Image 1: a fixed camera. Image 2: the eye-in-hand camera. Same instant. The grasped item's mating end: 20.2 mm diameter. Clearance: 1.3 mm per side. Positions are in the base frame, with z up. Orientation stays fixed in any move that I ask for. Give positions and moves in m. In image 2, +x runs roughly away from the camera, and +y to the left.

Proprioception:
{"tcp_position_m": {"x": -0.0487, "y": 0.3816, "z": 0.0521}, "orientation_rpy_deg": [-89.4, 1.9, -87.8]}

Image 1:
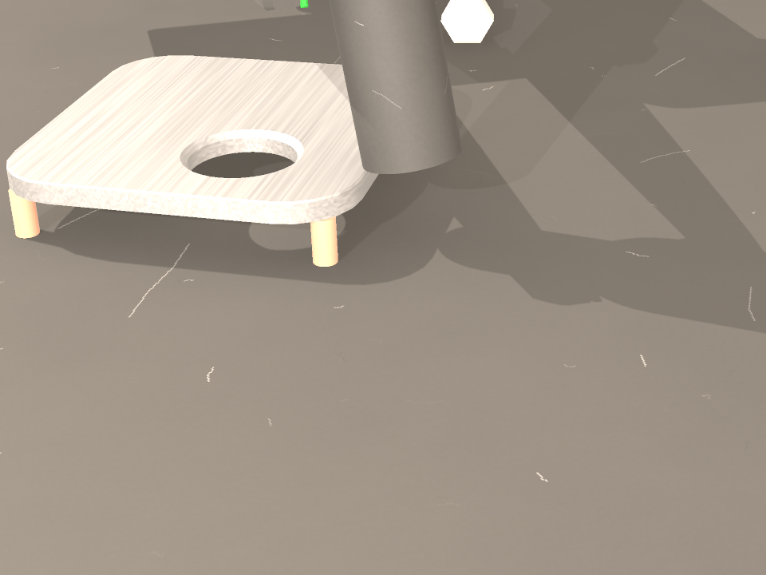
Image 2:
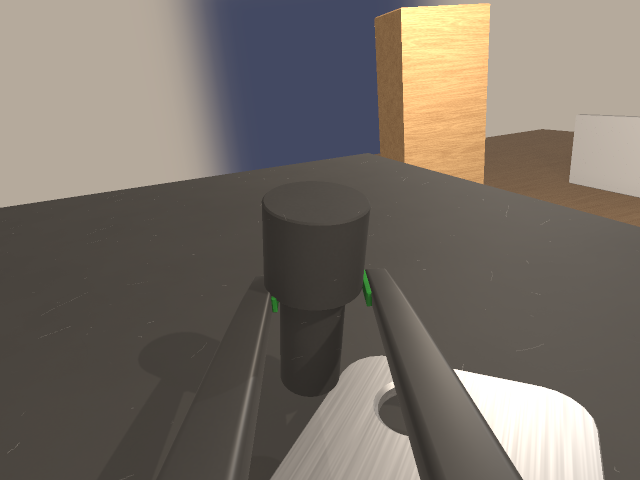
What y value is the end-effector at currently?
0.3816 m

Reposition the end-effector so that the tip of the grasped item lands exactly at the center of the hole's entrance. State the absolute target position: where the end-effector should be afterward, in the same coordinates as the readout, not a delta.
{"x": -0.0648, "y": 0.3490, "z": 0.0500}
